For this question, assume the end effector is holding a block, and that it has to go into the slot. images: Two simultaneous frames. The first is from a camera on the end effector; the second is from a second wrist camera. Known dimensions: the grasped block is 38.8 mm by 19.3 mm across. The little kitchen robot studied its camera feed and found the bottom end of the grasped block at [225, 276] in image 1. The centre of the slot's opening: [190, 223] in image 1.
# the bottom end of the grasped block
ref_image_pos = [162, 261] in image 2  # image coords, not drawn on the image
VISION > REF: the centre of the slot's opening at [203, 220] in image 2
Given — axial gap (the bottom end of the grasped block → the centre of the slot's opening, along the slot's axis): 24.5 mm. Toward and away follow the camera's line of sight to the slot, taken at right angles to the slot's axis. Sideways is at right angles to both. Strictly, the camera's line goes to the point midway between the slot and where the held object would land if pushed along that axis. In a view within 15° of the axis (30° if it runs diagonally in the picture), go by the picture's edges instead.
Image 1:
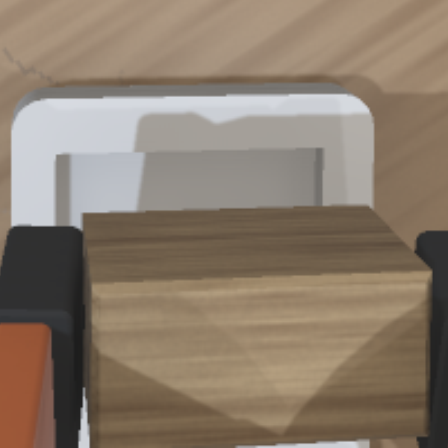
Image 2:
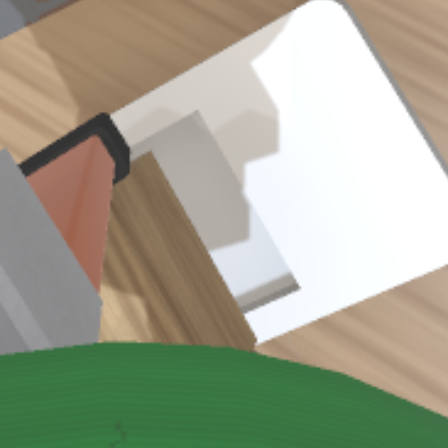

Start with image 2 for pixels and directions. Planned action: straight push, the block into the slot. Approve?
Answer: Yes. It's lined up and straight, so guide it straight in.
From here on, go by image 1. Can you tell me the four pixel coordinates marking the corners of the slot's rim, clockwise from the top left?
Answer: [55, 154], [323, 147], [321, 290], [55, 300]
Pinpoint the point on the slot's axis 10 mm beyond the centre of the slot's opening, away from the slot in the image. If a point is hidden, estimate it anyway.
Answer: [200, 245]
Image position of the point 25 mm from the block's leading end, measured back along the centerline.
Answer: [263, 360]
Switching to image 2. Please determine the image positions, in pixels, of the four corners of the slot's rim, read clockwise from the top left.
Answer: [113, 156], [197, 109], [301, 289], [209, 329]
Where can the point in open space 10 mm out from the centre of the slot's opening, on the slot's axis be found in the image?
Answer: [190, 237]
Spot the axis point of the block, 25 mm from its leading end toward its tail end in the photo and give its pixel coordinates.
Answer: [113, 324]
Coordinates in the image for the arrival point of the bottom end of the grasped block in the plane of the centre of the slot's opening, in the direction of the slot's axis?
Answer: [198, 216]
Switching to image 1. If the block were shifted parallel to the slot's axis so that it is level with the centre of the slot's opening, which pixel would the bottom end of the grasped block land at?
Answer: [198, 218]
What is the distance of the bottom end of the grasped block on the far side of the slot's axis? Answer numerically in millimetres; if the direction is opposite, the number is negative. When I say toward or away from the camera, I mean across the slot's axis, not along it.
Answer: -0.2
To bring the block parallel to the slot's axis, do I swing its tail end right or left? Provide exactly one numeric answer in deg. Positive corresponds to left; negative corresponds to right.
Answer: 0
